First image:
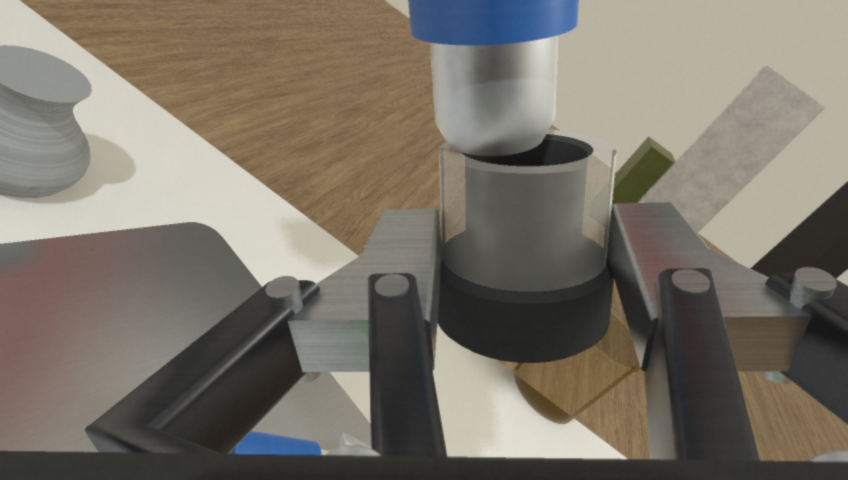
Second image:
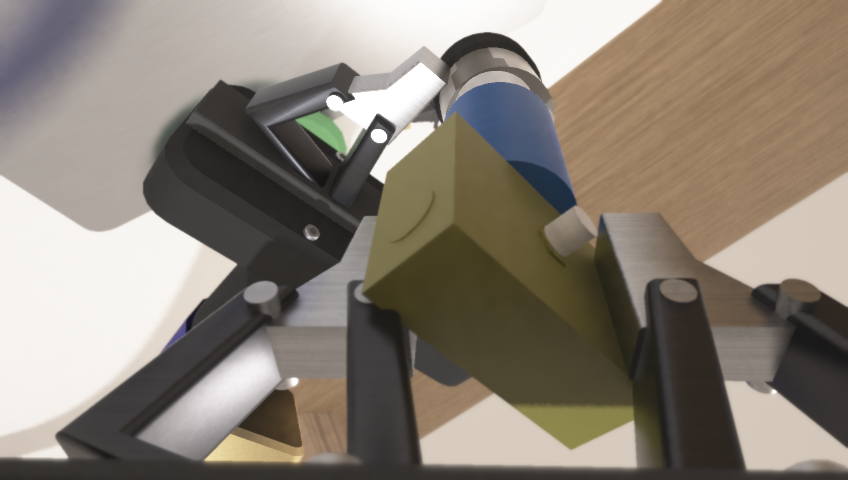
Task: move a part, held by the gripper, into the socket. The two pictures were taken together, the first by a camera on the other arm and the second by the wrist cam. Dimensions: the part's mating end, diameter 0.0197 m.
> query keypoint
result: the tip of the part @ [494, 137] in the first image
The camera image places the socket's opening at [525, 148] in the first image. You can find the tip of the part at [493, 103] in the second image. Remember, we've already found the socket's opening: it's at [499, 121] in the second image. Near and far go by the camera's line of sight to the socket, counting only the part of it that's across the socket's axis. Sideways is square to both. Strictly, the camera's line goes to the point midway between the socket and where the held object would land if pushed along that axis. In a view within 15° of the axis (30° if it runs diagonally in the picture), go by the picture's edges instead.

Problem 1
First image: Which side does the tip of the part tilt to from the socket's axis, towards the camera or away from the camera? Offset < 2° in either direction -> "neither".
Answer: Away
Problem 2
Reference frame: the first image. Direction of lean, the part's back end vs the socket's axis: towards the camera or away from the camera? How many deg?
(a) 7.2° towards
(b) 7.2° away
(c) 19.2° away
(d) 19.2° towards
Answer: a
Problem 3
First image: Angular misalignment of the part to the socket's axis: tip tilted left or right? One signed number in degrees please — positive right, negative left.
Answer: 1.3
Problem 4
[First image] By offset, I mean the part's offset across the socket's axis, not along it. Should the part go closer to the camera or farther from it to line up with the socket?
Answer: Closer
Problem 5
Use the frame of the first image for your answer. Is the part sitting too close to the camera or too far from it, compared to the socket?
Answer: Too far
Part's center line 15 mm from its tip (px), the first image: [493, 46]
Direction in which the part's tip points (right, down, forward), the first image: [0.07, 0.87, 0.49]
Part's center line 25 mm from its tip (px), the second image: [498, 150]
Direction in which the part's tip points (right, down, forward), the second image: [0.05, -0.58, 0.81]
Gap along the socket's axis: 1.2 mm
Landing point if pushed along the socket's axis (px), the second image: [492, 102]
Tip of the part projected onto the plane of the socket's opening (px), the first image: [494, 144]
